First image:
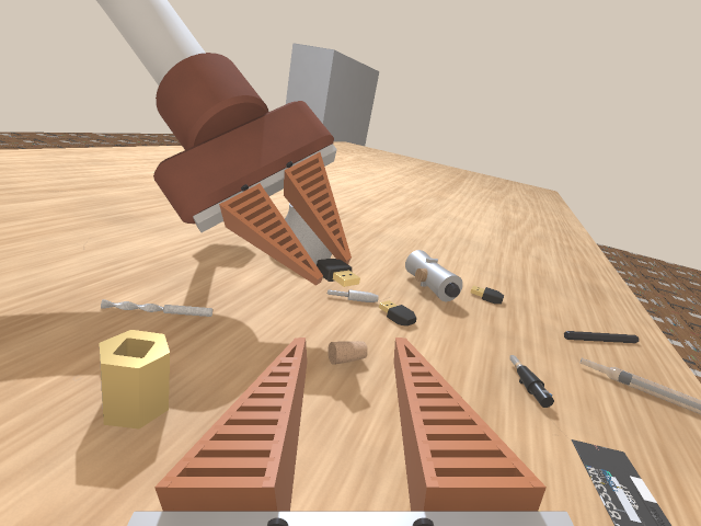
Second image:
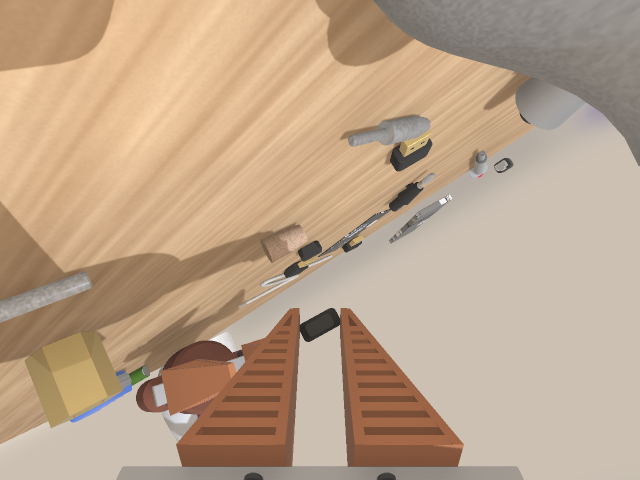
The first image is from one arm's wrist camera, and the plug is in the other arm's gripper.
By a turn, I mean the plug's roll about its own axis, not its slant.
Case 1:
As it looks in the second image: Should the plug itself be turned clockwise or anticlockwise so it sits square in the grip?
clockwise
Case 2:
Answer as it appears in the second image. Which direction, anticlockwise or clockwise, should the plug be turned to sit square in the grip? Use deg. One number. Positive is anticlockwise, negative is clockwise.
-28.2
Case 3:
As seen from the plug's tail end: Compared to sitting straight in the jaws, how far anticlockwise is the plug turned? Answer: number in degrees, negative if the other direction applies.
28.2
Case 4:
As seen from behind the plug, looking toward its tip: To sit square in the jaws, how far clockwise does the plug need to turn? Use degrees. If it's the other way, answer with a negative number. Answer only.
28.2
